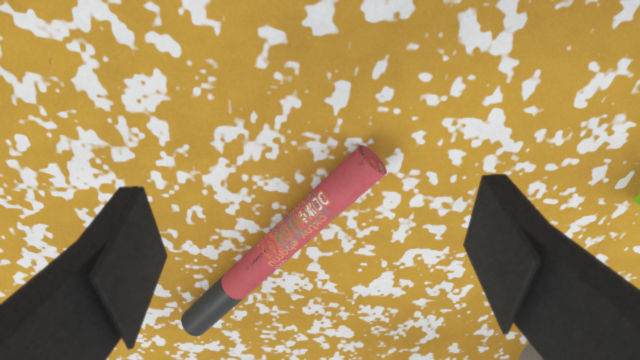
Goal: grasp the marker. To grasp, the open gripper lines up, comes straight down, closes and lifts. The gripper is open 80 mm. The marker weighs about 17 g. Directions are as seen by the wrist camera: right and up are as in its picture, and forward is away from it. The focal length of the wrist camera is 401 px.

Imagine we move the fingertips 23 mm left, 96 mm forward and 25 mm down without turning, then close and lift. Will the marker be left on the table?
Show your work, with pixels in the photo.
Open fingertips: (190, 252) and (352, 246)
Their height above the table: 4 mm
Way in: clear.
The fingers overlap it by 13 mm from their tips.
Width at the pads: 40 mm
Once gripped, the pads press on it head-on.
Weight: about 17 g
Center of mass: (269, 253), 2 mm horizontally from the middle of where it's gripped
The pads can hold that.
Answer: No.

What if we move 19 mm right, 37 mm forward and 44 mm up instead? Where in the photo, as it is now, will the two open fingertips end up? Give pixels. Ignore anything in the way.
(256, 82) and (487, 75)
